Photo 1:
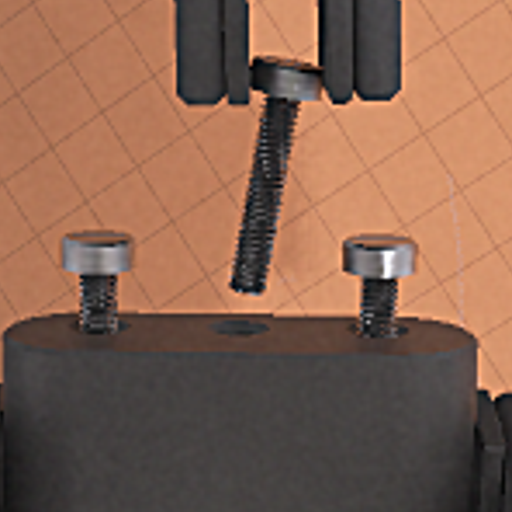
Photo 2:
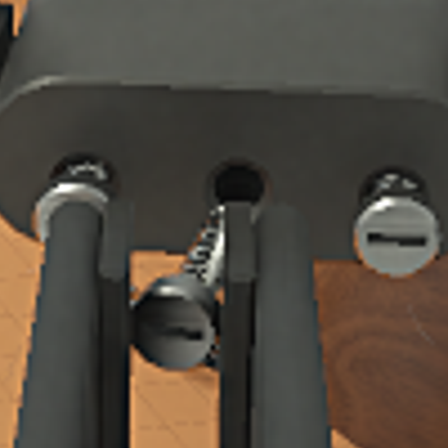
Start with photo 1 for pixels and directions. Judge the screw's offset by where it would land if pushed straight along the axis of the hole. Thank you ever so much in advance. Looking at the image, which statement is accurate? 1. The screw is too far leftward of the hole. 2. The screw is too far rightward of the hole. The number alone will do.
2

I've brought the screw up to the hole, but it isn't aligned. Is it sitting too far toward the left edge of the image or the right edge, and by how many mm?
The right edge, 0.8 mm

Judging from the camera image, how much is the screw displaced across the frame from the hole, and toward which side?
0.8 mm toward the right

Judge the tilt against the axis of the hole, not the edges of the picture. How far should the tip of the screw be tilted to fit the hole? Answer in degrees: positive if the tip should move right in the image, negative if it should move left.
+9.7°

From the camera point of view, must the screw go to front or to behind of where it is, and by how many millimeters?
To front, 1.9 mm

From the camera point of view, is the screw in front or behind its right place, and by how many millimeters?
Behind, 1.9 mm

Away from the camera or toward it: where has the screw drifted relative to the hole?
Away from it
